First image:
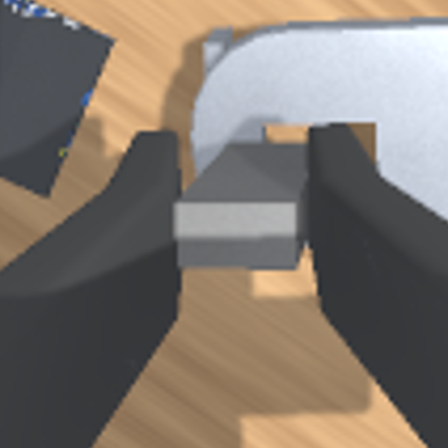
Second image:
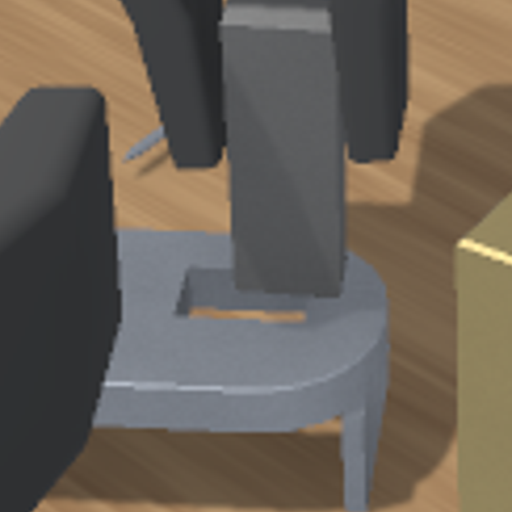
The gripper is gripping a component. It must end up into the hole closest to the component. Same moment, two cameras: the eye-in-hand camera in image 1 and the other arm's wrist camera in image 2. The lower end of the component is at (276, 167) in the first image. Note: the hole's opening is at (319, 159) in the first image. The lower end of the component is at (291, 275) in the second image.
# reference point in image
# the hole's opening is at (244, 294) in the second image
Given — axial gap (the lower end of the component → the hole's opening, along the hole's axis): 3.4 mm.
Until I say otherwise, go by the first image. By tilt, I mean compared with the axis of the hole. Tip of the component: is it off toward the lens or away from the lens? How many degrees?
Away from the lens, 6°
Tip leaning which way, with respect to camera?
Away from the camera.
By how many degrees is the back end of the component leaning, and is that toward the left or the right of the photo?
3°, toward the left.
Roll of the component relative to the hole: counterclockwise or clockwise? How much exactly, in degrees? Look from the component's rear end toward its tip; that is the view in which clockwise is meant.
Clockwise, 1°
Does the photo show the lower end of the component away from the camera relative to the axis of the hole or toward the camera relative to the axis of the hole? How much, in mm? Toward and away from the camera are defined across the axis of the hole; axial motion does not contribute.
Away, 1.5 mm
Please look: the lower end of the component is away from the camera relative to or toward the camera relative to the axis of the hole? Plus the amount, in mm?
Away, 1.5 mm
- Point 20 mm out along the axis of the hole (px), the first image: (316, 197)
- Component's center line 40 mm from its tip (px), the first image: (243, 223)
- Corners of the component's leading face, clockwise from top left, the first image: (228, 142), (322, 142), (323, 192), (230, 192)
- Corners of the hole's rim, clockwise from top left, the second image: (188, 267), (313, 272), (302, 321), (173, 316)
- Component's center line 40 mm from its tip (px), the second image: (284, 53)
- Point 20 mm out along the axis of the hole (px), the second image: (236, 178)
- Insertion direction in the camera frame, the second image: [0.02, 0.84, 0.54]
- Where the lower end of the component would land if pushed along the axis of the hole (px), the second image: (292, 295)
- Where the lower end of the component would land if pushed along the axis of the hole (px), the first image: (277, 161)
